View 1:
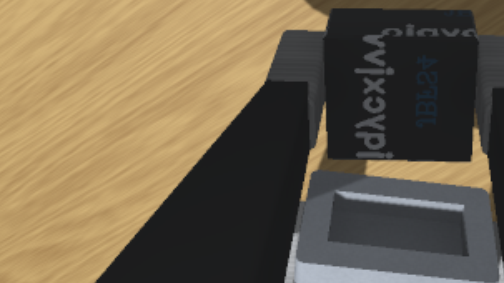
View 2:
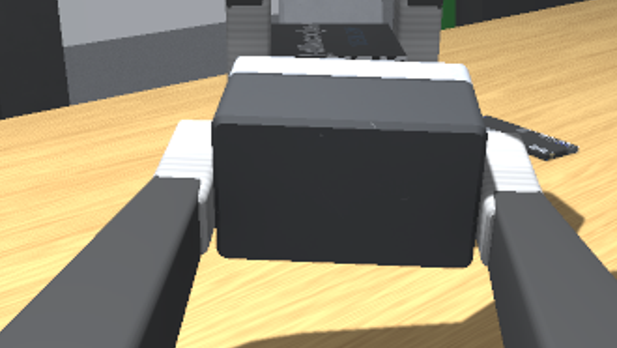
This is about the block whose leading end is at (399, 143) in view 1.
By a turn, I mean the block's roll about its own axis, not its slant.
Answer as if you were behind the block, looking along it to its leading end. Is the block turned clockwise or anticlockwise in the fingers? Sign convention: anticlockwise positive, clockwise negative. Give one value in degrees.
0
